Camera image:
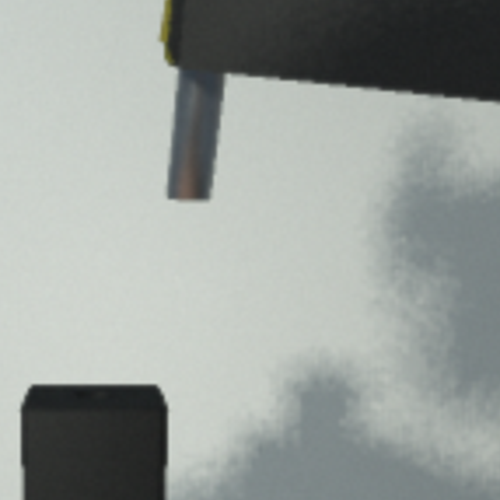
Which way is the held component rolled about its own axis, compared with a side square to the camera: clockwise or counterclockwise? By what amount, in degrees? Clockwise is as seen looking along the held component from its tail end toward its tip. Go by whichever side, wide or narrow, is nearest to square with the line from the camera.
Unclear from this view: somewhere between 7° clockwise and 30° counterclockwise. I'd look again from closer, or from another side.
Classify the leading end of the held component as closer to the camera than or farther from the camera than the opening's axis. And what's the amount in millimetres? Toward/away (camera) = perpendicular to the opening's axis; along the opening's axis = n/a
closer, 12 mm
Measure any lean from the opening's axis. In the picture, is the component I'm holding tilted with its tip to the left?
Yes
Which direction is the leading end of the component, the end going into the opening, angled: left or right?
left
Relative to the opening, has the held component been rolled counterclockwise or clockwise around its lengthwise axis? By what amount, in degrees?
Hard to tell from this view: probably between 14° clockwise and 23° counterclockwise. I'd look again from closer, or from another side.
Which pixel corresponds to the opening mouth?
(94, 394)
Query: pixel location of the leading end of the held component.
(188, 199)
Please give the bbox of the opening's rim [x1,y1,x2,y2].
[75, 391, 113, 396]
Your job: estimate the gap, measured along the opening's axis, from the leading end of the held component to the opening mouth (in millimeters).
19 mm
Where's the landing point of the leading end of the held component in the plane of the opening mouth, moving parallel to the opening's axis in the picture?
(180, 418)
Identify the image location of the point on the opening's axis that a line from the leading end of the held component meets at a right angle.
(94, 201)
